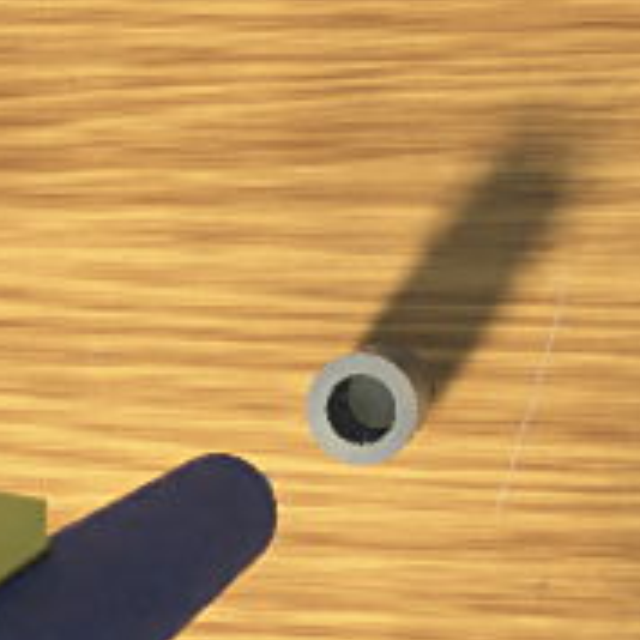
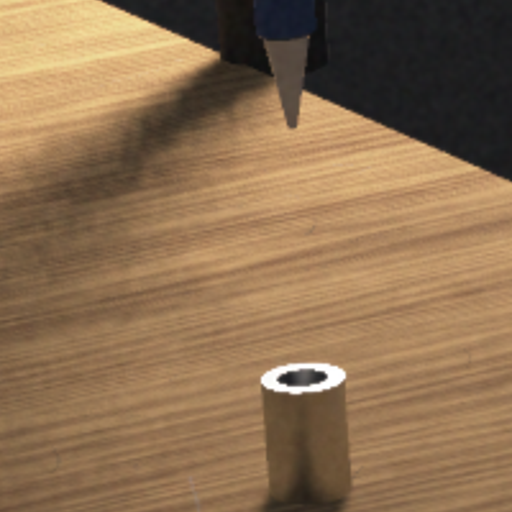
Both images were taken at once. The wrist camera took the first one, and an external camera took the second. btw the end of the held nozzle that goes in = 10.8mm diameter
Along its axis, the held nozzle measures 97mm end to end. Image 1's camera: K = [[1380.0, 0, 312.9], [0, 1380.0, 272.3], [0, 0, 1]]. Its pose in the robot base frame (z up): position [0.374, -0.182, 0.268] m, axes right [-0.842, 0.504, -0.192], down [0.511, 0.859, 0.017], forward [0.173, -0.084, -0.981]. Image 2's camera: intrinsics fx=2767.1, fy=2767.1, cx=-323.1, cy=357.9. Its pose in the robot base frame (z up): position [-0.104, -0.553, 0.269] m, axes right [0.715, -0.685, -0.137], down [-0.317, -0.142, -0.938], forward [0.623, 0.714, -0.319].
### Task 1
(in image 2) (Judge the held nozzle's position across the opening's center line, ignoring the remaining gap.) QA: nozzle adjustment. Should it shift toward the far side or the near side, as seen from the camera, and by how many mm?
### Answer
Near side, 3.1 mm

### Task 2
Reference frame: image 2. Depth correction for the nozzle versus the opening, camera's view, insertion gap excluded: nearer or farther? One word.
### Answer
nearer
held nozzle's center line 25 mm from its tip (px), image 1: (216, 514)
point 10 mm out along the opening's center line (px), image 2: (299, 339)
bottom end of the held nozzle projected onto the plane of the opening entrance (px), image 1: (345, 421)
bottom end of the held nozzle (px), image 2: (292, 128)
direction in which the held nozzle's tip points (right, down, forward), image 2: [0.14, 0.94, 0.32]
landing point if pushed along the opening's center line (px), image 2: (309, 372)

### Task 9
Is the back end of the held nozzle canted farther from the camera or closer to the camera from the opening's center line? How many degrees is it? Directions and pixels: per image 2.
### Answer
0.0 degrees
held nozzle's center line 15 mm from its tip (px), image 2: (288, 66)
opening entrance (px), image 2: (302, 377)

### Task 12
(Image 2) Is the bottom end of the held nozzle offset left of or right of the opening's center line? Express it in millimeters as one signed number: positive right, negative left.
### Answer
1.7
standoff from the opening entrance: 61.9 mm
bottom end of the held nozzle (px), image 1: (265, 478)

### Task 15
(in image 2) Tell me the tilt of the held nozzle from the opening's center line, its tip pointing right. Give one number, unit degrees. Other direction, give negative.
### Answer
0.0
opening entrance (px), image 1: (360, 409)
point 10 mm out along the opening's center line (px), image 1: (351, 416)
